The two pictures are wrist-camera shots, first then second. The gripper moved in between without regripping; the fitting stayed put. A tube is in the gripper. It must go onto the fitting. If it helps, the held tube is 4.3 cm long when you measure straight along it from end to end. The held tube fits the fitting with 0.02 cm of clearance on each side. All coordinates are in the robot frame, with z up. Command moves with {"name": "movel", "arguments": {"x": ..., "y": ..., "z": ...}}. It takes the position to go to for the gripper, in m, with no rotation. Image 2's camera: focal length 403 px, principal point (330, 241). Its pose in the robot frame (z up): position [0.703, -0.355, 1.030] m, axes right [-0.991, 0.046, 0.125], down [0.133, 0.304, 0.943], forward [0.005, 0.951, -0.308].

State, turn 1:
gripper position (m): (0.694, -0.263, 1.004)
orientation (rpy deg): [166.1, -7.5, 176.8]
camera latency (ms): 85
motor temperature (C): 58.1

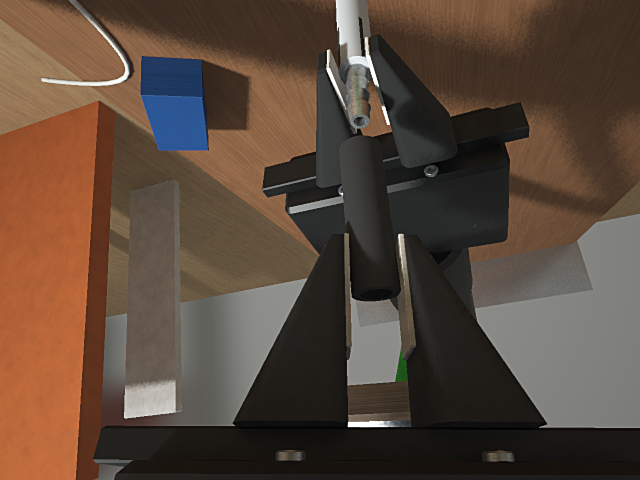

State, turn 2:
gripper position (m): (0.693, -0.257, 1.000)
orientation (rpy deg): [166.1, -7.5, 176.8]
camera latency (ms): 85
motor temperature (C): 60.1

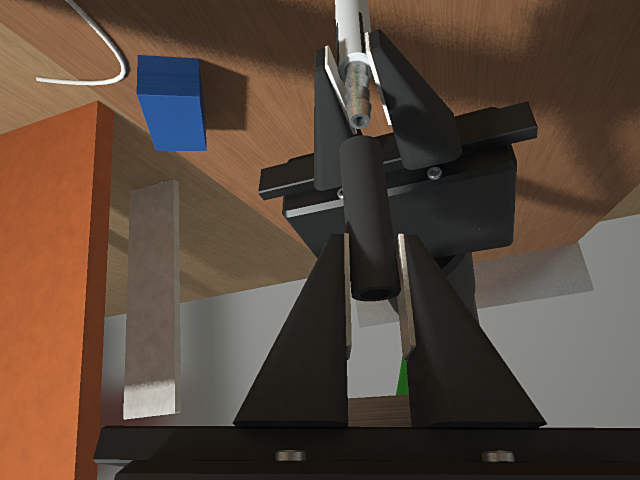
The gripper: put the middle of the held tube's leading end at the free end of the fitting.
{"name": "movel", "arguments": {"x": 0.692, "y": -0.259, "z": 0.992}}
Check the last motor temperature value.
60.1 C
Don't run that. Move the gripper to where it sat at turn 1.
{"name": "movel", "arguments": {"x": 0.694, "y": -0.263, "z": 1.004}}
